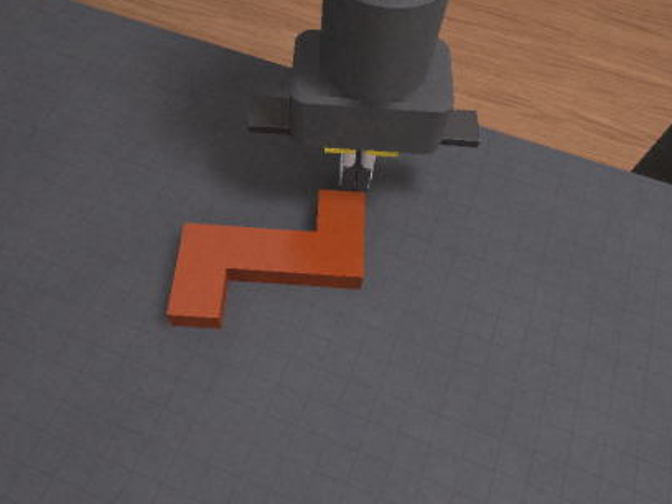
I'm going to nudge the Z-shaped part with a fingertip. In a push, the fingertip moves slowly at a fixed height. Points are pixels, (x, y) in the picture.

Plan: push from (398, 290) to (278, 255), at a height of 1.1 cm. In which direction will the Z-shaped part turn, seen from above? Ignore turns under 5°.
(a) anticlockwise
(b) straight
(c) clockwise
b
